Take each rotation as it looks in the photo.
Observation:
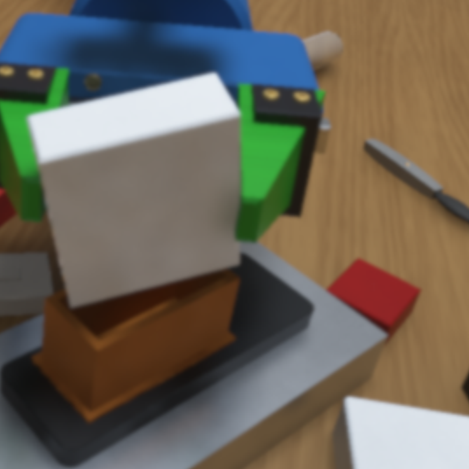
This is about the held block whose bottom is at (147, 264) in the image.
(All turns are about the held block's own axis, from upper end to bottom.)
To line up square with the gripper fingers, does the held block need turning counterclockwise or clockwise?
Clockwise
